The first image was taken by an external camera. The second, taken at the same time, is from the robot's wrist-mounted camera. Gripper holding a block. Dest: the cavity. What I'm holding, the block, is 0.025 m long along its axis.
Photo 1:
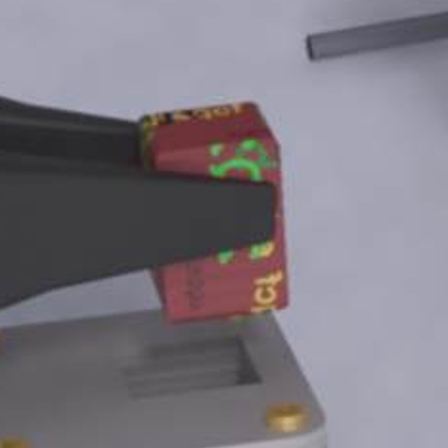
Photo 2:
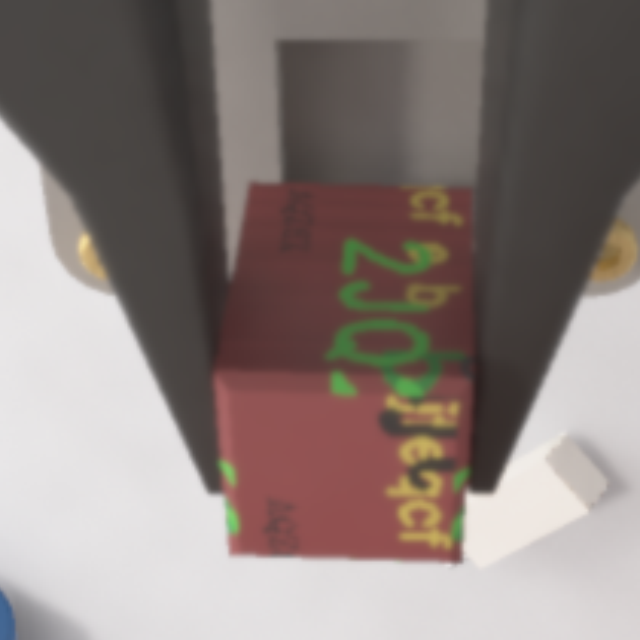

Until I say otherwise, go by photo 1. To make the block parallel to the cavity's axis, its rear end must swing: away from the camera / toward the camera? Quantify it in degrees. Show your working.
If it were straight, the block would be seen about 69° from end-on
It's seen about 66° from end-on
Its rear end leans 69 - 66 = 3° toward the camera, so its leading end points away from the camera
So: Away, 3°
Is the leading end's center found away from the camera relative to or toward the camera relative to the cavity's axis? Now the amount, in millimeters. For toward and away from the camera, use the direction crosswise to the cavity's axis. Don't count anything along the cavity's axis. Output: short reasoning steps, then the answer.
Photo 1: leading end at [218, 295], cavity at [186, 366]
Photo 2: leading end at [361, 271], cavity at [391, 143]
Let g be the gap along the axis, d the offset away from photo 1's camera, and s the offset to the right in photo 1
s ≈ 5.2 mm
In photo 1 it looks 9.5 mm out along the axis: 0.93 g + 0.38 d = 9.5
In photo 2 it looks -2.6 mm across the axis (right is positive): 0.99 d - 0.16 s = -2.6
Solving: g = 10.9 mm, d = -1.8 mm
So: Toward, 1.8 mm
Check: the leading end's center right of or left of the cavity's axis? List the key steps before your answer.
Leading end at [218, 295], cavity at [186, 366]
Gap along the axis ≈ 11.0 mm
Pushed straight in, it lands at [223, 368]
Its miss has a component of 36.9 px right
Scale that way ≈ 7.11 px/mm
Offset = 36.9 / 7.11 = 5.2 mm
So: Right
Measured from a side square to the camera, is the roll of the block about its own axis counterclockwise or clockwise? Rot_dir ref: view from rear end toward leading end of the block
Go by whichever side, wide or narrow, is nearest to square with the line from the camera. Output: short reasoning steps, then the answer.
Across its leading end, its midline runs from [165, 302] to [272, 288]
Square to the camera, that would run from [165, 299] to [272, 291]
So it's rolled about 8° counterclockwise
So: Counterclockwise
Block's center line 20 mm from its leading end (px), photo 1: [209, 160]
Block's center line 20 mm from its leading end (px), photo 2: [347, 433]
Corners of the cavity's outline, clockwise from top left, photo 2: [274, 39], [511, 39], [498, 238], [282, 238]
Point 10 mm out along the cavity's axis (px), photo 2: [392, 211]
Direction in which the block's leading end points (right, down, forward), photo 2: [0.05, -0.68, 0.73]
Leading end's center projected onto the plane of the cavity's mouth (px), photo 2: [361, 195]
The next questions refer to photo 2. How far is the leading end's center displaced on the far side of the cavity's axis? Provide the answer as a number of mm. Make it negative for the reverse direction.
4.9
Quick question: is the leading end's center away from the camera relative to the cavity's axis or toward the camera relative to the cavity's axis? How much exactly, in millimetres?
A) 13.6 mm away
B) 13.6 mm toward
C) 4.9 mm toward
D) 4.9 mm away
D
